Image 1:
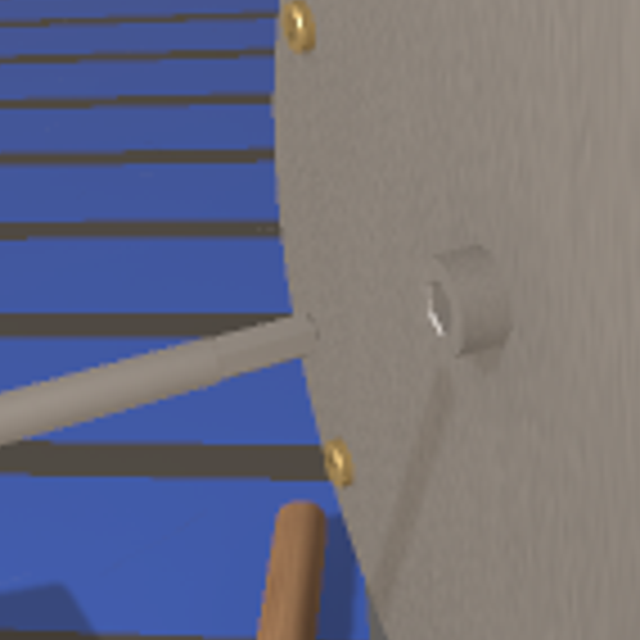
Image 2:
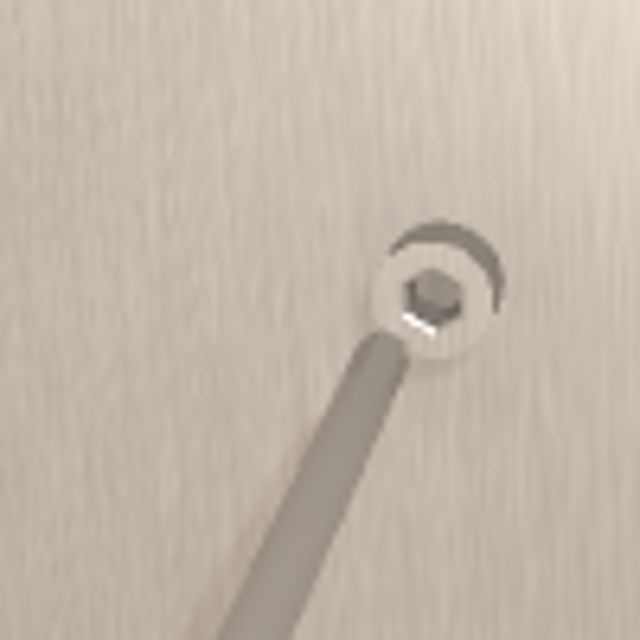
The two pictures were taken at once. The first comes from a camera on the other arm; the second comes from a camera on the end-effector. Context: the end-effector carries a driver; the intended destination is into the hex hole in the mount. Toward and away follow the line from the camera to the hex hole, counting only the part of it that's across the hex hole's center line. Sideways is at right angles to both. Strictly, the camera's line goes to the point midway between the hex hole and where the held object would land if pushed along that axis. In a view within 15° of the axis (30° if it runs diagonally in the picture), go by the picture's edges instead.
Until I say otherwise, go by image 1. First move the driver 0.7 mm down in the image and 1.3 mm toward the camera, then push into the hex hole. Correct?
Yes. It's already straight, so go ahead.
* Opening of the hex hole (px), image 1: (438, 307)
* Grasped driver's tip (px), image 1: (311, 333)
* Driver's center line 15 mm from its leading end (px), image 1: (158, 375)
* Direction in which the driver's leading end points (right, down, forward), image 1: [0.89, -0.21, 0.41]
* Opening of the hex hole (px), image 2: (432, 300)
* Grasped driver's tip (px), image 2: (384, 352)
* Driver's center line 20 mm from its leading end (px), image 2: (339, 450)
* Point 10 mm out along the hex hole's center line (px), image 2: (409, 342)
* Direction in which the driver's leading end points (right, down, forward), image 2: [0.04, -0.30, 0.95]
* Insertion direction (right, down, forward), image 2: [0.07, -0.30, 0.95]
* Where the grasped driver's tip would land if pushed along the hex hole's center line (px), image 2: (414, 299)
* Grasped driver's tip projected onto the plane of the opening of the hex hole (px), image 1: (431, 301)

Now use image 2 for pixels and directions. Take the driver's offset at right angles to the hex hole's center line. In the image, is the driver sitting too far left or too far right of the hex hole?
Left

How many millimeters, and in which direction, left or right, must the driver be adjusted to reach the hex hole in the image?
1.3 mm, right

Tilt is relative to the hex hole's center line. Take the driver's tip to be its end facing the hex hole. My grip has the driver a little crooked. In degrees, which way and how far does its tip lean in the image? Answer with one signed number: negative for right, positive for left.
2°

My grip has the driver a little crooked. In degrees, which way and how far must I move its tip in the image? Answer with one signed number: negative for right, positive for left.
-2°
